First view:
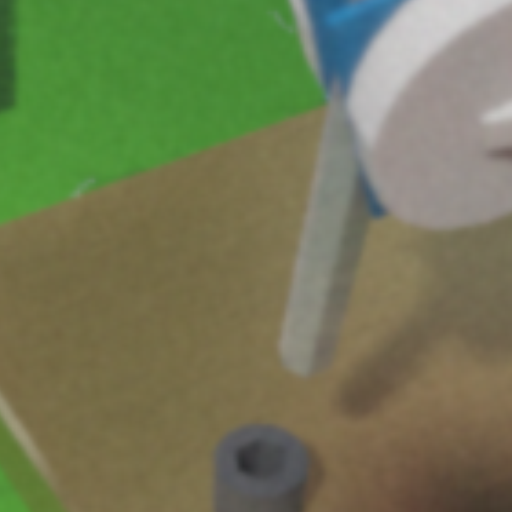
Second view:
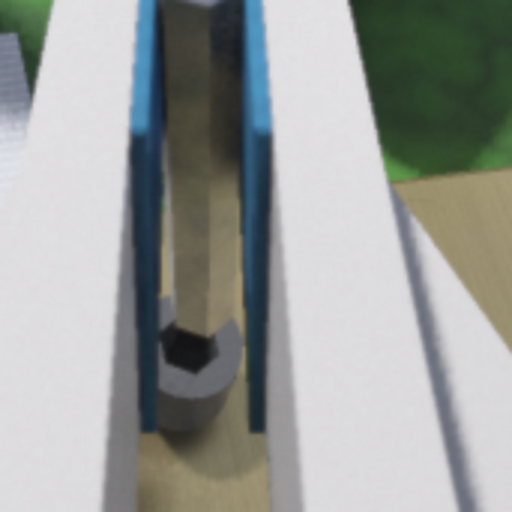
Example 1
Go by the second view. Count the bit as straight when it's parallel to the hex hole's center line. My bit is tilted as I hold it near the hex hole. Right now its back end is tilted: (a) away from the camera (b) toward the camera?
b
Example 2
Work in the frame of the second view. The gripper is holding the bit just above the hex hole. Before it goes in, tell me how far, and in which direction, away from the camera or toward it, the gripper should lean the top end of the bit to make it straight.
3 degrees, away from the camera
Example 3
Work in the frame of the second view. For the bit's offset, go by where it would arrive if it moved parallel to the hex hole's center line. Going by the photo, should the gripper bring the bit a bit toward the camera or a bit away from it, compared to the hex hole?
A bit away from the camera, 3.6 mm.
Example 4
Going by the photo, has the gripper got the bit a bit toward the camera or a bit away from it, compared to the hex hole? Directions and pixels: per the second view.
A bit toward the camera, 3.6 mm.
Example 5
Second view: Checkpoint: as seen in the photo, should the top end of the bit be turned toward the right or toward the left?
right
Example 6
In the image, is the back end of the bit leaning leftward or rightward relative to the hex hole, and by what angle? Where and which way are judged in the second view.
Leftward, 7°
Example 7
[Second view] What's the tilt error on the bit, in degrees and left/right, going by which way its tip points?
7° right
